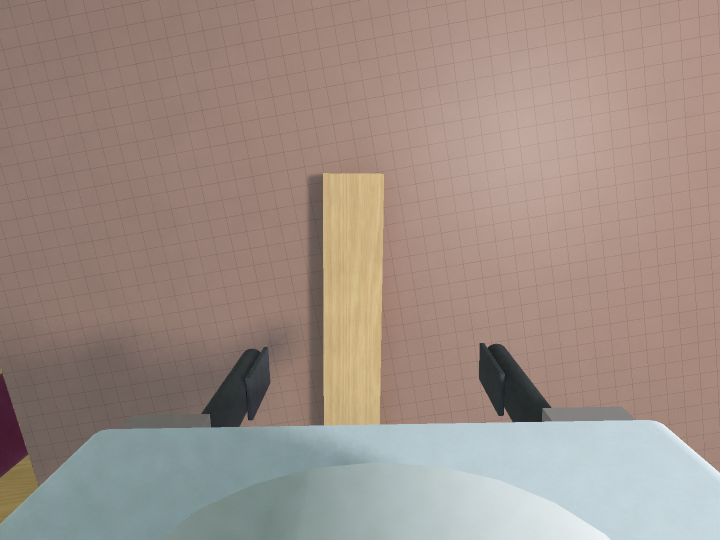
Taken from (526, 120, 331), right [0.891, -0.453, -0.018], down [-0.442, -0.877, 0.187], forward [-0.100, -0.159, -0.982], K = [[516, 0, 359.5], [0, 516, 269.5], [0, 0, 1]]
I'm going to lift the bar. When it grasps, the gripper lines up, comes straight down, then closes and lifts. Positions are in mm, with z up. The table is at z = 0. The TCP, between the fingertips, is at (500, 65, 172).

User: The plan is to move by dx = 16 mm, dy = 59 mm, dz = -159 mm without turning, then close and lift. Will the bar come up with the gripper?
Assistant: Yes.

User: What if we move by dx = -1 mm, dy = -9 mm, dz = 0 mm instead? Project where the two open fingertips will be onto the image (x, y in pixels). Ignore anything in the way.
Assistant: (281, 389) and (489, 385)

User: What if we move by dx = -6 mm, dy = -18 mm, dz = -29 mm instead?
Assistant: (291, 384) and (467, 381)

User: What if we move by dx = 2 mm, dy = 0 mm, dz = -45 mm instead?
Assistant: (294, 322) and (459, 319)

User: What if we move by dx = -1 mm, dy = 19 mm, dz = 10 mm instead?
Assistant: (229, 323) and (457, 318)

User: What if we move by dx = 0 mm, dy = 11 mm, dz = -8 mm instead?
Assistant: (258, 328) and (460, 324)

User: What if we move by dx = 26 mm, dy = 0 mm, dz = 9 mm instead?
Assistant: (339, 339) and (564, 334)

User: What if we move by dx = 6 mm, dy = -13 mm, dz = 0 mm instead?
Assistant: (305, 389) and (513, 385)

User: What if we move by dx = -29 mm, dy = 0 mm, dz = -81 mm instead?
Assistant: (249, 328) and (389, 325)
